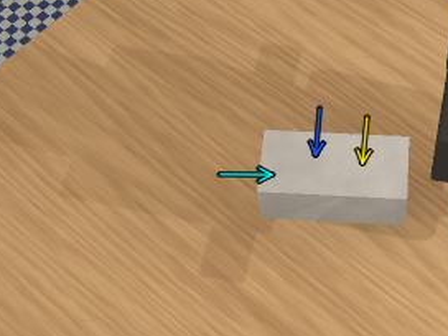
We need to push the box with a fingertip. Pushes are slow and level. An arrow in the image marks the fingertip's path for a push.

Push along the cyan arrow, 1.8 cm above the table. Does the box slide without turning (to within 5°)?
Yes

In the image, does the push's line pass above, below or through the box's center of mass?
Through it

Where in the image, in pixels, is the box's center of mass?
[334, 177]

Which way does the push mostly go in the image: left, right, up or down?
right

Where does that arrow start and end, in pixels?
From [219, 174] to [272, 174]
